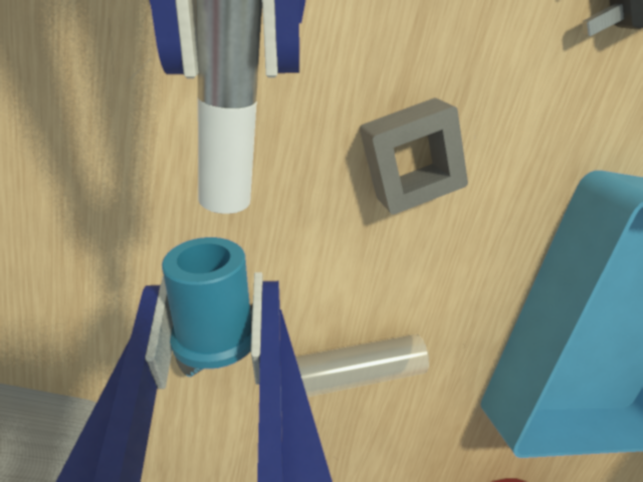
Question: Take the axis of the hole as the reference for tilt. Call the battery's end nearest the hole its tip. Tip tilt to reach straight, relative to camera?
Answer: 4° toward the camera.

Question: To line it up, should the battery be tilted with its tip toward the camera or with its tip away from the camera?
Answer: Tilt it 4° with its tip toward the camera.

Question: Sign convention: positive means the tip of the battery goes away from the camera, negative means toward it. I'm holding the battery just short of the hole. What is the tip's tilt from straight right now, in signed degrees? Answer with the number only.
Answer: 4

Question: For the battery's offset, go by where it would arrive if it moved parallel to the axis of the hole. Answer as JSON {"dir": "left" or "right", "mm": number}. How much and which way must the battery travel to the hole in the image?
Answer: {"dir": "left", "mm": 6}

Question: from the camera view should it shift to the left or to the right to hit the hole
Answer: to the left

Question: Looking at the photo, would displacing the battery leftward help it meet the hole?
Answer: Yes

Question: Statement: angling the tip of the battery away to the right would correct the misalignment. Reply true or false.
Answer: true

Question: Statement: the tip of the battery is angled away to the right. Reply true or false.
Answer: false
